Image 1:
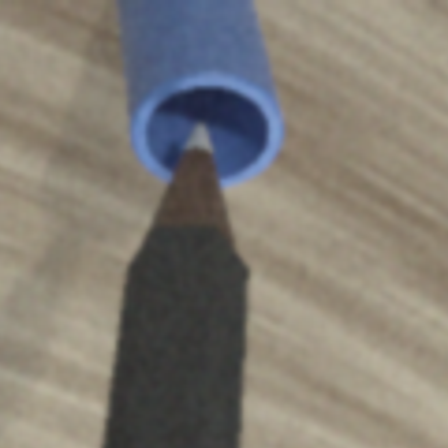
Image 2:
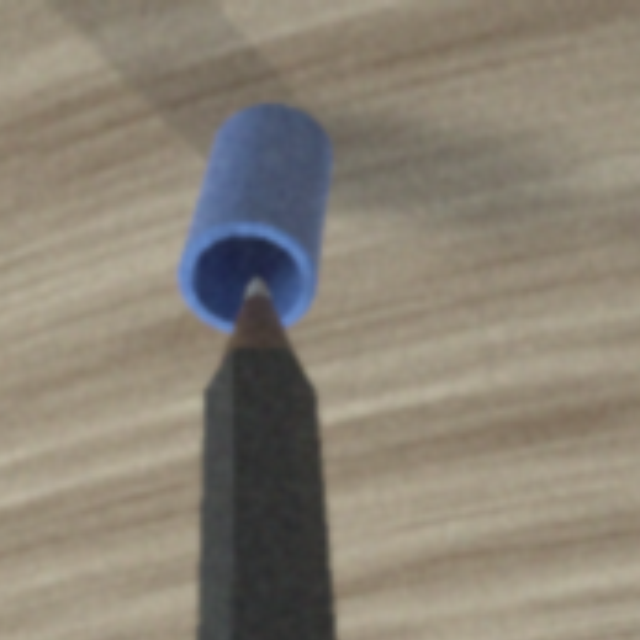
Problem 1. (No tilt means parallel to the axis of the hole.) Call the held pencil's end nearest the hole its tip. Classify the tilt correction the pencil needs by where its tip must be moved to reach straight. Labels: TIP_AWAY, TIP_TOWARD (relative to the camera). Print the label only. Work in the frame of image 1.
TIP_TOWARD

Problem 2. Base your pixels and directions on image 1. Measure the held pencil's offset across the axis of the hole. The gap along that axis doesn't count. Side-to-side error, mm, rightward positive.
-0.6 mm

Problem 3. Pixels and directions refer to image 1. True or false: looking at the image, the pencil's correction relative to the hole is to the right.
True

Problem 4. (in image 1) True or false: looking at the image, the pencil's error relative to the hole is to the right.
False

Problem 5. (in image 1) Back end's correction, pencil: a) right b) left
a

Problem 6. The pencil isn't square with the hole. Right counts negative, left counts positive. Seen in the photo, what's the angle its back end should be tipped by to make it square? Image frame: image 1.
-6.8°

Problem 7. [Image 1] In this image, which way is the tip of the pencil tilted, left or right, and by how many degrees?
Right, 6.8 degrees

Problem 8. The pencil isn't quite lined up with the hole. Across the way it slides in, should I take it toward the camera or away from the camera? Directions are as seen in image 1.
away

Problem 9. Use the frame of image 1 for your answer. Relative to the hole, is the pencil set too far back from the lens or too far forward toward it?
Too far forward toward the lens, 1.0 mm.
